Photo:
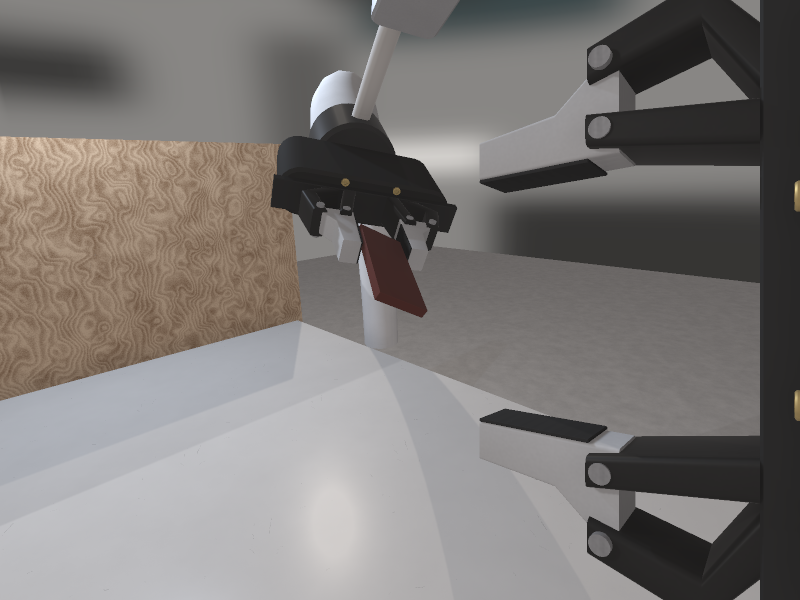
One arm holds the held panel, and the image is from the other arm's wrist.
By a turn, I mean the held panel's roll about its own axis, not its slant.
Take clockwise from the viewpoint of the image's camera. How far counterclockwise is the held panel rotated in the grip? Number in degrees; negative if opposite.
-18.2
